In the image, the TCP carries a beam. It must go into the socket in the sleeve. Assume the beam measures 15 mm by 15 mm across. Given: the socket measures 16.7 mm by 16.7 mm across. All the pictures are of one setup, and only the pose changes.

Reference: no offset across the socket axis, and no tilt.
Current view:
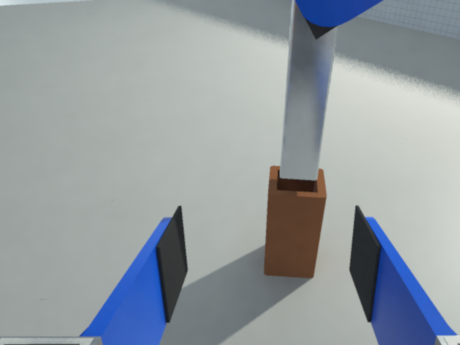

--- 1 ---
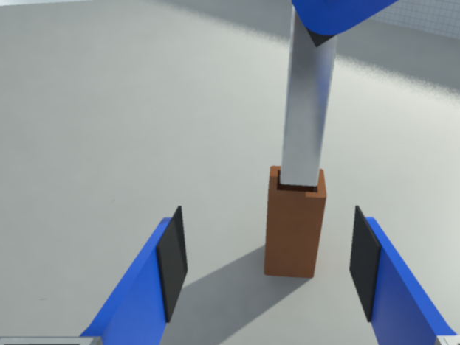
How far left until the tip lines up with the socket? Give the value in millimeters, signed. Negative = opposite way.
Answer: 0.3
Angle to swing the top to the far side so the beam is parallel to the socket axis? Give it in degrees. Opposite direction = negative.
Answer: 0
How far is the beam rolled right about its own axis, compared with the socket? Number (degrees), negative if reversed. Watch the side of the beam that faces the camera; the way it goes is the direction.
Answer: 0
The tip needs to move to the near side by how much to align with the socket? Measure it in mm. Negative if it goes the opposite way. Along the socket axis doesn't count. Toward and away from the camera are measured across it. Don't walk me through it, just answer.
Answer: -0.8
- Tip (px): (298, 175)
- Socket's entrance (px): (297, 180)
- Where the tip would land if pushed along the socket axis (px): (297, 181)

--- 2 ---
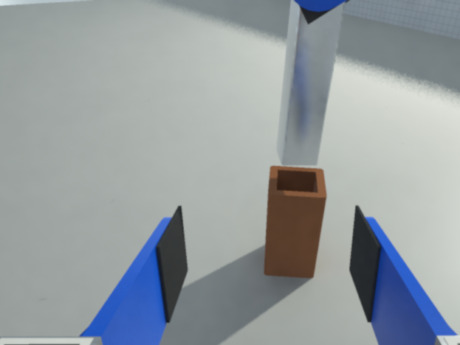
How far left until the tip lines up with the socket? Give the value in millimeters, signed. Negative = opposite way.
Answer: -1.3
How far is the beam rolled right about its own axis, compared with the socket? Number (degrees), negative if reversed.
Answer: 11
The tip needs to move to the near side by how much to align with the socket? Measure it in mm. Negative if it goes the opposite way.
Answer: 4.9
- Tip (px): (296, 156)
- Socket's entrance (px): (297, 180)
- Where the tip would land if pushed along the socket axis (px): (294, 174)

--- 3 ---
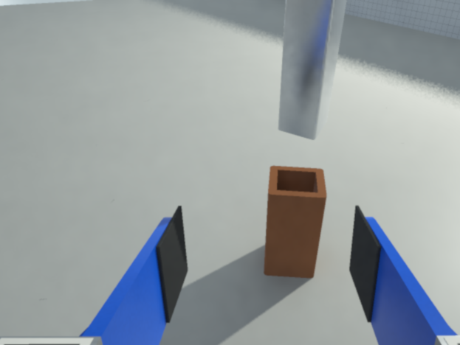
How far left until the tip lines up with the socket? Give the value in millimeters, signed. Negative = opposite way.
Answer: 0.0
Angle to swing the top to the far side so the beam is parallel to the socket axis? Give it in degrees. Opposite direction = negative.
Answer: 10
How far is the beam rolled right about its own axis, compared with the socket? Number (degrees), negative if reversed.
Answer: -22
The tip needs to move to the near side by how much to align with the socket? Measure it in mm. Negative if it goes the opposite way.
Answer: 0.2
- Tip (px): (302, 124)
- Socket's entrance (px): (297, 180)
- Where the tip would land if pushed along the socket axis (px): (297, 180)

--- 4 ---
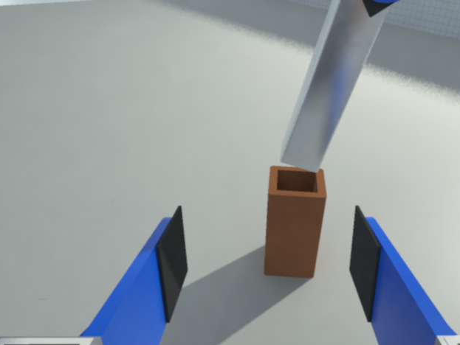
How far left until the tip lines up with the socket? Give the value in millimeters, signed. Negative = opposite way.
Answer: -0.2
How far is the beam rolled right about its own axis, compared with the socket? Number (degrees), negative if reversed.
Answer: -1
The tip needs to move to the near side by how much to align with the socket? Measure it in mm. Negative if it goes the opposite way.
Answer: -5.9
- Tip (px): (298, 158)
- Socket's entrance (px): (297, 180)
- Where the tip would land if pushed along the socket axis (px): (295, 188)
